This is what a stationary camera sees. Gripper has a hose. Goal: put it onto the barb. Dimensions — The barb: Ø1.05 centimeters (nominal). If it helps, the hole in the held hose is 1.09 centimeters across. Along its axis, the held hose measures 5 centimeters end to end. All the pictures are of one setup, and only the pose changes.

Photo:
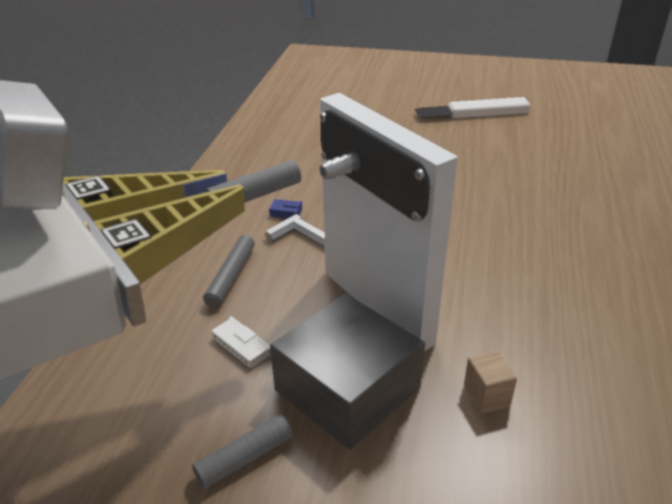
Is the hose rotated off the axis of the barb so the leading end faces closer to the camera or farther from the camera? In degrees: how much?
Closer, 3°
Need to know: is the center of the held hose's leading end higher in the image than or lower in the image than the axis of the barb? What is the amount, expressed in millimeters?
Higher, 6 mm
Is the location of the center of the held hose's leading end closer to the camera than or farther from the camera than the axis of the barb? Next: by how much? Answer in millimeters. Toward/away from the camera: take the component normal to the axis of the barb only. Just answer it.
Farther, 11 mm

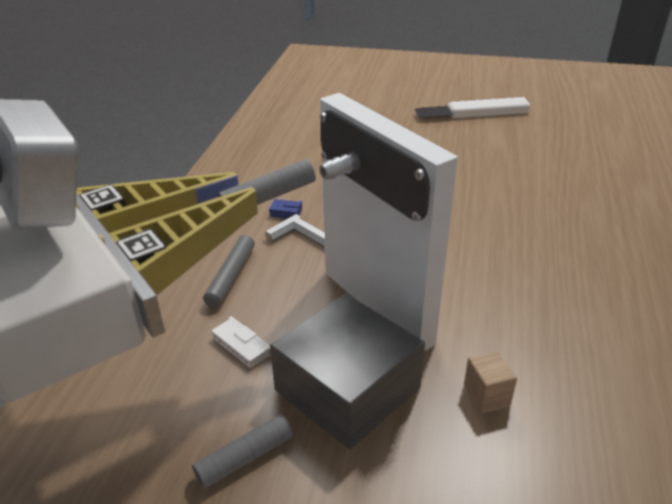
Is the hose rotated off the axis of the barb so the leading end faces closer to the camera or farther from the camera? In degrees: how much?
Closer, 11°
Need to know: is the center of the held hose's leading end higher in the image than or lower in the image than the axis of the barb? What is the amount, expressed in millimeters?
Higher, 3 mm
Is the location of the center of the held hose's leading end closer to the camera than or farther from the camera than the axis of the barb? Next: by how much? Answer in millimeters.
Farther, 3 mm

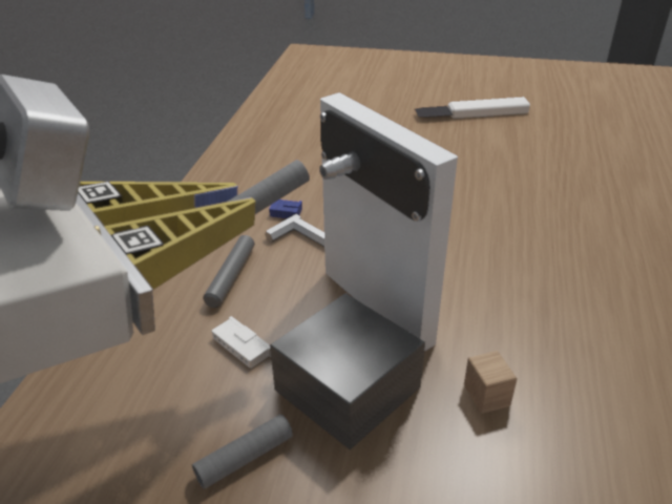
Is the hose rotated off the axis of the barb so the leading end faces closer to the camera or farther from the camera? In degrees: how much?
Closer, 7°
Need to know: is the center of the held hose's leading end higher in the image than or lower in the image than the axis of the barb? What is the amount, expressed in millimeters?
Higher, 5 mm
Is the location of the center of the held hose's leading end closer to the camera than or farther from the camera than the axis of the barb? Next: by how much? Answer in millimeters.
Farther, 3 mm

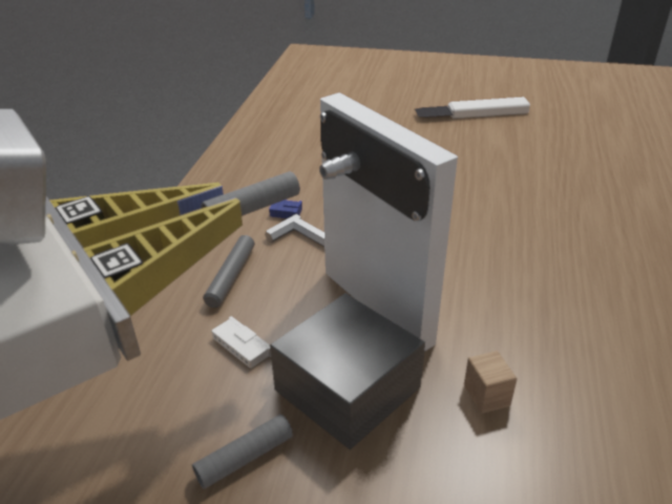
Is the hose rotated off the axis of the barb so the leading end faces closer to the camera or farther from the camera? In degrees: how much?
0°
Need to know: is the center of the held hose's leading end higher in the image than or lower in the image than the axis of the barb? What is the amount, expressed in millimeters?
0 mm
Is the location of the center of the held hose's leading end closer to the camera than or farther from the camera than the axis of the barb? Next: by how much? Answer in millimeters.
0 mm

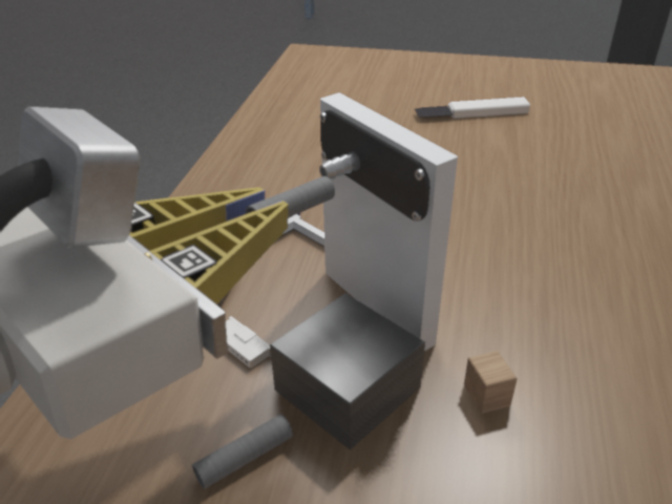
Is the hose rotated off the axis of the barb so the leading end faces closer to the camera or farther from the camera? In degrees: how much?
Farther, 9°
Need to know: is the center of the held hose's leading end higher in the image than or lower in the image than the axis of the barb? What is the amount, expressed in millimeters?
Lower, 8 mm

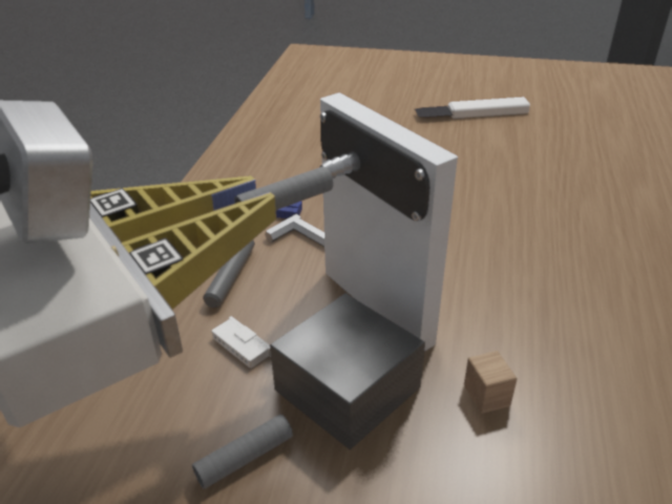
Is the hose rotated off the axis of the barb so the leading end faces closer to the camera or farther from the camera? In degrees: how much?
Closer, 2°
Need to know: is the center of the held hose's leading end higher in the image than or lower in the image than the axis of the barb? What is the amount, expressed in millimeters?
Lower, 4 mm
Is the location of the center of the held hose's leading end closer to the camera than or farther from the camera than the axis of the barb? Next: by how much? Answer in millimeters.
Closer, 11 mm

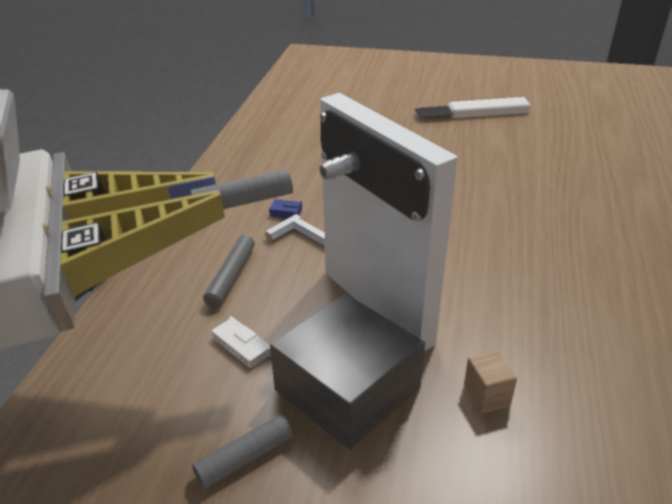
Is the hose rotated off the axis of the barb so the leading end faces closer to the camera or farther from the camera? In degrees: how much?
Closer, 18°
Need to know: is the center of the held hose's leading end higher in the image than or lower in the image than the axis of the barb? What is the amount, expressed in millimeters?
Higher, 2 mm
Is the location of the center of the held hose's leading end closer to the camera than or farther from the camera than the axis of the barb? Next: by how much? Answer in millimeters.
Closer, 2 mm

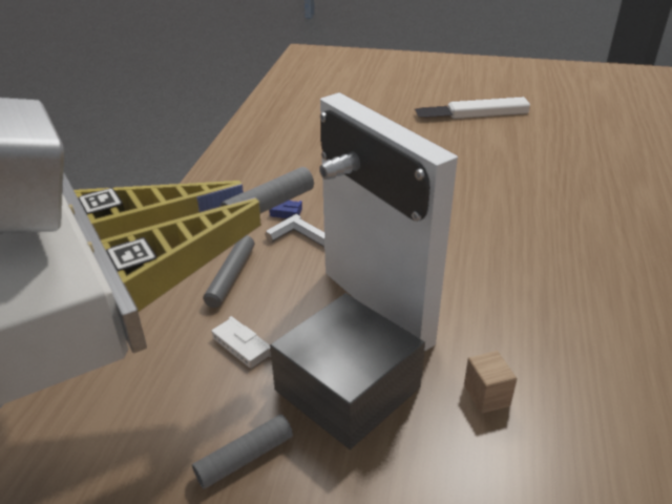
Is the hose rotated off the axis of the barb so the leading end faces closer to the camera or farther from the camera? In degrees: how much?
Farther, 5°
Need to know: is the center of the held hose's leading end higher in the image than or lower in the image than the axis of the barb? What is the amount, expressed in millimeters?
0 mm
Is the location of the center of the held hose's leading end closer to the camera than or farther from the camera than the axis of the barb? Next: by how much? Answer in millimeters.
0 mm
